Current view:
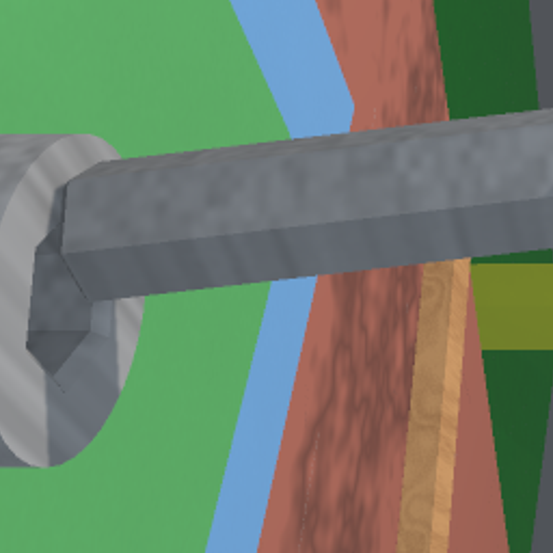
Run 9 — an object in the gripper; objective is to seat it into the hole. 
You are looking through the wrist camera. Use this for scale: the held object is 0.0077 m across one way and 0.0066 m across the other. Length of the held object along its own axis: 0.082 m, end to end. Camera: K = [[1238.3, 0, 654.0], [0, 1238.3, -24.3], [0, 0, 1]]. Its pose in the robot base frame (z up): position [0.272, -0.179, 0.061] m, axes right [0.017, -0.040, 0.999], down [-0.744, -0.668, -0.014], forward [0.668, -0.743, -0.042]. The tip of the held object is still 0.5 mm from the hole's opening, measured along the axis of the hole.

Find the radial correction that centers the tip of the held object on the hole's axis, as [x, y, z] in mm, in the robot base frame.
[-2.8, -1.9, 0.0]
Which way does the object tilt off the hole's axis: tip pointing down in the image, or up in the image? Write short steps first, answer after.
Tip at (86, 231)
20 mm back along its center line: (453, 188)
If it were straight, that would be at (453, 229)
The difference has a component of 41.1 px up in the image
At about 18.96 px/mm, that's 41.1 / 18.96 = 2.2 mm
Its rear end leans asin(2.2 / 20) = 6° that way, so its tip points down in the image
=> Down
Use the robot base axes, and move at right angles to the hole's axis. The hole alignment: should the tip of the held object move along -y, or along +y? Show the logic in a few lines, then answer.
Move down in the image ≈ 3.3 mm, along [-0.87, -0.48, 0.00]
Move farther from the camera ≈ 0.4 mm, along [0.48, -0.87, 0.00]
y: 3.3 × -0.48 + 0.4 × -0.87 = -1.9 mm
=> -y
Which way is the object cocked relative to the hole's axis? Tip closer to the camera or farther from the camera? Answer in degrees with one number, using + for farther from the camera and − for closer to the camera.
0
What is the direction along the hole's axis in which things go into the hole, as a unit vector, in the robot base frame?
[0.00, 0.00, -1.00]
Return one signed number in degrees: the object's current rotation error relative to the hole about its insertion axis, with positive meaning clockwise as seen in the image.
12
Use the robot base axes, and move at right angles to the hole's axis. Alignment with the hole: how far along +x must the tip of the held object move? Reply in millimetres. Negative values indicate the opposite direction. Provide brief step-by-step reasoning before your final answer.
Move down in the image ≈ 3.3 mm, along [-0.87, -0.48, 0.00]
Move farther from the camera ≈ 0.4 mm, along [0.48, -0.87, 0.00]
x: 3.3 × -0.87 + 0.4 × 0.48 = -2.7 mm
=> -2.7
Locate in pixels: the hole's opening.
(74, 295)
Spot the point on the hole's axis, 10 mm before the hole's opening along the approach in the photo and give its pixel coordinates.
(257, 294)
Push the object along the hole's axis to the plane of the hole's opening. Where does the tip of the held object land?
(77, 231)
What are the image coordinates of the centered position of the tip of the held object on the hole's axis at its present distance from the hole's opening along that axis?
(83, 295)
